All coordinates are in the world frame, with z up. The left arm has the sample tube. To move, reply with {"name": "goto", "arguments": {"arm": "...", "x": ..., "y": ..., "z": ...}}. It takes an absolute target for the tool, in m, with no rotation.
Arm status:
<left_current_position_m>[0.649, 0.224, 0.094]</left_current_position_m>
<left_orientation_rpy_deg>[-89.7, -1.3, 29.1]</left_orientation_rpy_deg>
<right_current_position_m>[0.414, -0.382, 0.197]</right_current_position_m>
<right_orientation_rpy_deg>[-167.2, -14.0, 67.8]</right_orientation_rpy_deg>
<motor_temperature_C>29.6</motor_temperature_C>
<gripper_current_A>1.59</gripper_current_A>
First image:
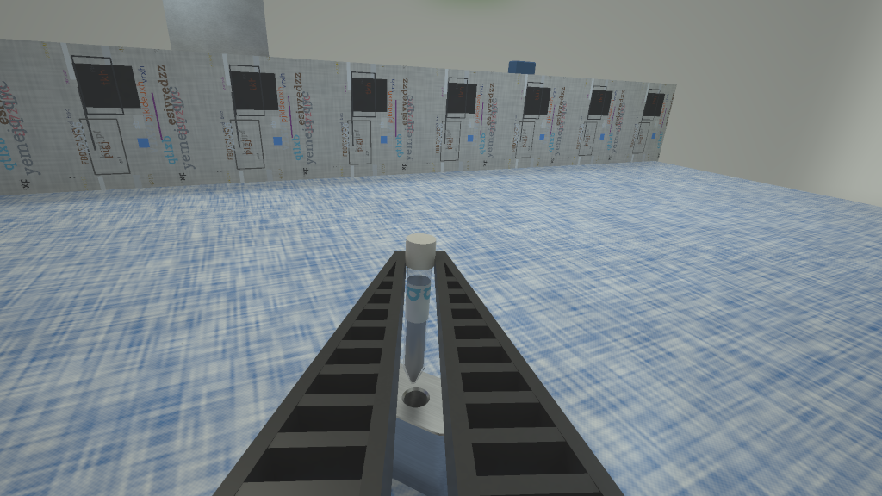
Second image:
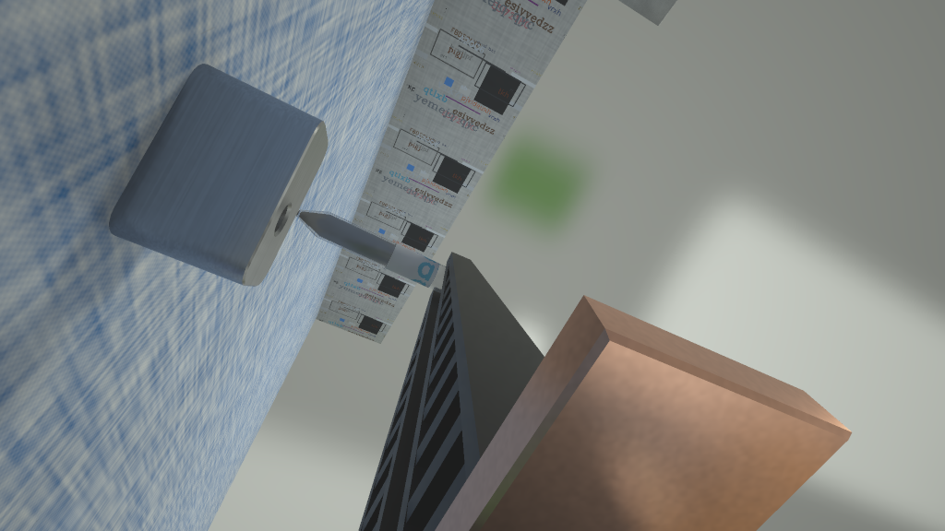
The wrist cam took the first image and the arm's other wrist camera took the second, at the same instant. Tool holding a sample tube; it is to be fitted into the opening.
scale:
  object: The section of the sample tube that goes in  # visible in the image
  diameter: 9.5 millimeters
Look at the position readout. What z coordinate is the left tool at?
0.094
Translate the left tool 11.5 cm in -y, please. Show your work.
Now at [0.649, 0.224, 0.094]
Move by [0.000, -0.115, 0.000]
x: 0.649 + 0.000 = 0.649
y: 0.224 - 0.115 = 0.109
z: 0.094 + 0.000 = 0.094
Final answer: {"name": "goto", "arguments": {"arm": "left", "x": 0.649, "y": 0.109, "z": 0.094}}
